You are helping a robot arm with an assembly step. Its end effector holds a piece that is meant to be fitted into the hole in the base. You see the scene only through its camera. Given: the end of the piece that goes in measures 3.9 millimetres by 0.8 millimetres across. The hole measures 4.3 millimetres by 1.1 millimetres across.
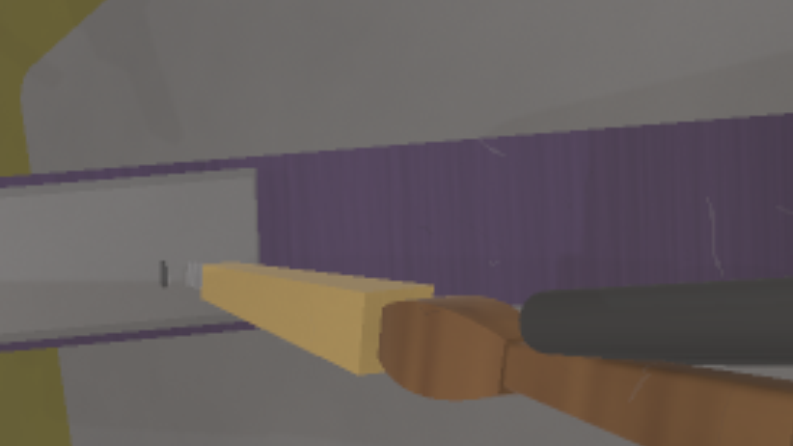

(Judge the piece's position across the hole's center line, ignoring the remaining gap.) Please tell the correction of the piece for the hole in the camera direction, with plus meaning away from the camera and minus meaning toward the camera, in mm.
+2 mm

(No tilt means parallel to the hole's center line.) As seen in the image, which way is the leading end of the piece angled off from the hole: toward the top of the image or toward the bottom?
top
